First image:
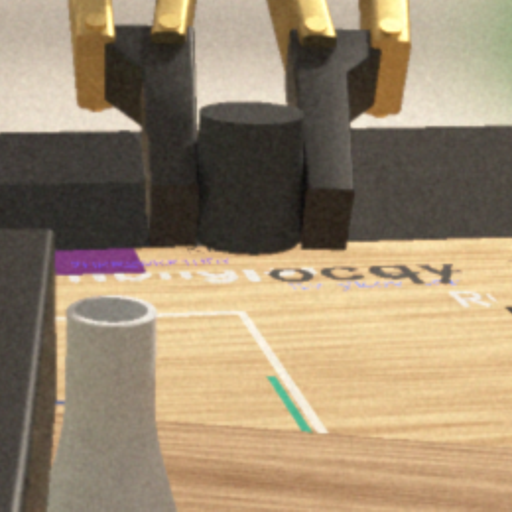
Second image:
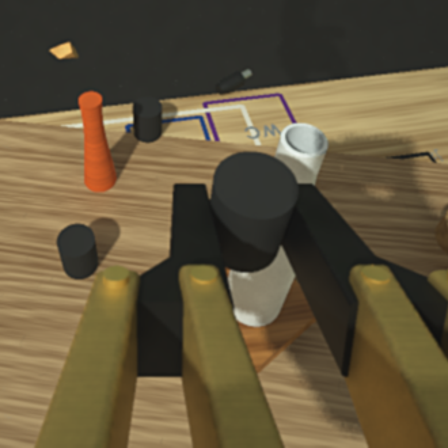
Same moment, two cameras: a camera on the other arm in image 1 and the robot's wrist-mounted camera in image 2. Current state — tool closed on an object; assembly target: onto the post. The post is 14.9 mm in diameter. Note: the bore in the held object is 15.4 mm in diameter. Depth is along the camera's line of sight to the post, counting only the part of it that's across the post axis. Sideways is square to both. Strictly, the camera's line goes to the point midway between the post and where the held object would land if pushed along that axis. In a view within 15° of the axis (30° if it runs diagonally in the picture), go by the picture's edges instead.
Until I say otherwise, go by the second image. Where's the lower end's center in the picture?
(241, 239)
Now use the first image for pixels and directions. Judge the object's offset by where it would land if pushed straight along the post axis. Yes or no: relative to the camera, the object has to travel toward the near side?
Yes
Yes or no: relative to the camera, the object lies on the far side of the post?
Yes
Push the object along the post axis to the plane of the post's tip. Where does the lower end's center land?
(247, 245)
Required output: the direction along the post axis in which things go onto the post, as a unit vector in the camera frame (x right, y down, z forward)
[-0.02, 0.99, 0.16]
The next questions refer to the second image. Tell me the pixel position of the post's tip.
(304, 139)
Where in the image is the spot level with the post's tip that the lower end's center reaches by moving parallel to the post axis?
(241, 241)
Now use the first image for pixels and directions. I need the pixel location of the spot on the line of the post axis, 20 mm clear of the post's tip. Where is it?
(113, 190)
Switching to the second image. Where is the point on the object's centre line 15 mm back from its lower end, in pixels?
(249, 206)
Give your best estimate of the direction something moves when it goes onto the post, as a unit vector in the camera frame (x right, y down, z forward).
[0.00, 0.70, 0.72]
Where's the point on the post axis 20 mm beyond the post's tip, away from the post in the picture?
(319, 92)
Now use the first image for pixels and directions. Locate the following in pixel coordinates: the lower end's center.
(247, 240)
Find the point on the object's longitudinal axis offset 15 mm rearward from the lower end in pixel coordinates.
(250, 161)
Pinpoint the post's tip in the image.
(111, 309)
